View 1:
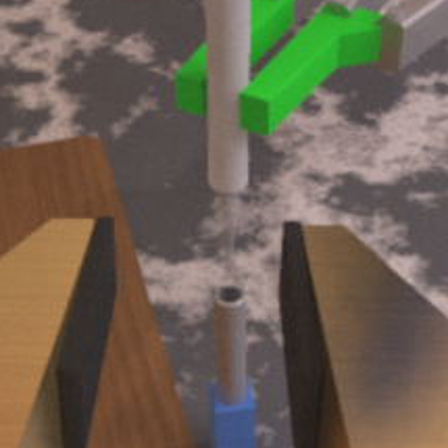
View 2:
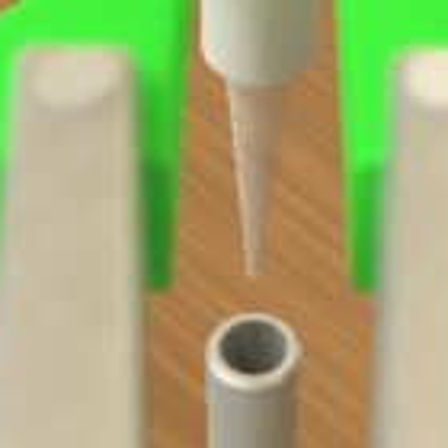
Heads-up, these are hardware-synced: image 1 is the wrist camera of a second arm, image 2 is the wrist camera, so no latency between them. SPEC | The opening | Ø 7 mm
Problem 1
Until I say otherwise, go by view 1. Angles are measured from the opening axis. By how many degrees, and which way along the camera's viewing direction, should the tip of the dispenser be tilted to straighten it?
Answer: 2.1° away from the camera
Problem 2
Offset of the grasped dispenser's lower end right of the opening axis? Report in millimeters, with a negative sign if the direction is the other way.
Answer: -0.3
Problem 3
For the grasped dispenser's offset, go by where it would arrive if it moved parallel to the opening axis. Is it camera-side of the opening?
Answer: Yes.
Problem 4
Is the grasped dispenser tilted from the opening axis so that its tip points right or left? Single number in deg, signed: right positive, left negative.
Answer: -0.8
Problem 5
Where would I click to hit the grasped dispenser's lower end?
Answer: (228, 270)
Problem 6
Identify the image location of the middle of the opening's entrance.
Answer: (229, 294)
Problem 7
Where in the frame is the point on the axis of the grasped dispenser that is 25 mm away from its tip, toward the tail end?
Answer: (228, 197)
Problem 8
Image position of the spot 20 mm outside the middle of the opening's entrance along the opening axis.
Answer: (228, 241)
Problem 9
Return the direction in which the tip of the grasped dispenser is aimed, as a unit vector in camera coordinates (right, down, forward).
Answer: [0.01, 0.71, 0.71]
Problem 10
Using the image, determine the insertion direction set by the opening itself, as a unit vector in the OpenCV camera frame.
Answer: [0.02, 0.68, 0.73]
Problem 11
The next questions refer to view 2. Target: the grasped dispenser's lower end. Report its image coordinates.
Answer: (254, 273)
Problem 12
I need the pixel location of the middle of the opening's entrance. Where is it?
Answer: (253, 347)
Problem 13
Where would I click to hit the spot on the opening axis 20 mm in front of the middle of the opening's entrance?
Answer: (255, 205)
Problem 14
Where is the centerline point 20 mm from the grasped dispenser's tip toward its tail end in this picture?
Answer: (258, 127)
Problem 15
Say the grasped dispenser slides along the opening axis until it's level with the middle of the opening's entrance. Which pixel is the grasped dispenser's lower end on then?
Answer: (253, 341)
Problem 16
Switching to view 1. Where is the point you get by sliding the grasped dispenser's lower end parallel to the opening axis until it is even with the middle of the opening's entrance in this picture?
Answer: (228, 295)
